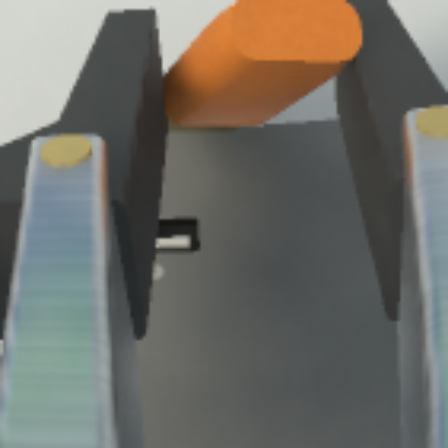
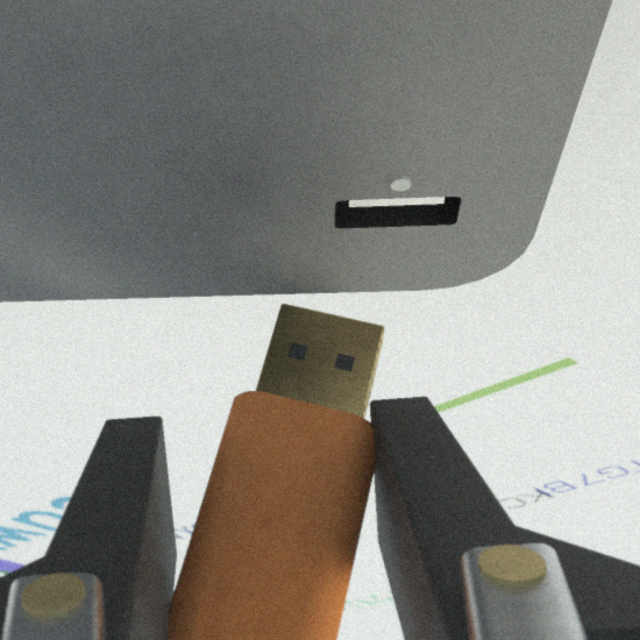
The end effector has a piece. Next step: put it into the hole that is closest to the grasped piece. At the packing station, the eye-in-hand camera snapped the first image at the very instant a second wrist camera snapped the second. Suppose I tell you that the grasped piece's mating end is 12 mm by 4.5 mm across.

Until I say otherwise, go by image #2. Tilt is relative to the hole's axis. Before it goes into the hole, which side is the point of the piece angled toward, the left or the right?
It's angled toward the right.
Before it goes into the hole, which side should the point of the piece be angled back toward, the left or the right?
It should be angled back toward the left.
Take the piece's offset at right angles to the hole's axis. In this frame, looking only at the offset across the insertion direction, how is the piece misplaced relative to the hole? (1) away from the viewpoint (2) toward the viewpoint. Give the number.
1
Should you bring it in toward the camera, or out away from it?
In toward the camera
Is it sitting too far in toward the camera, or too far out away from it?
Too far out away from it
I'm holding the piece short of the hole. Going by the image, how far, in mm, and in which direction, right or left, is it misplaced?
7.9 mm, left
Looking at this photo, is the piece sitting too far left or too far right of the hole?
It's sitting too far left.
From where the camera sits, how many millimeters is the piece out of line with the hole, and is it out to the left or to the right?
7.9 mm, to the left
